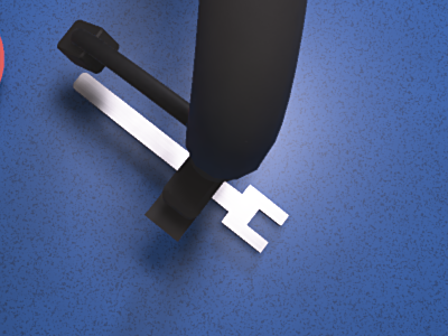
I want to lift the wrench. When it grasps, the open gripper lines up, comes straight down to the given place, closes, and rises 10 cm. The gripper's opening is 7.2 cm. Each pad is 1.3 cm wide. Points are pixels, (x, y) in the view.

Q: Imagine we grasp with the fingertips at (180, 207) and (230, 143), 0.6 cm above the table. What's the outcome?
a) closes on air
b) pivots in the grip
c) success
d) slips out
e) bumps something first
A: c
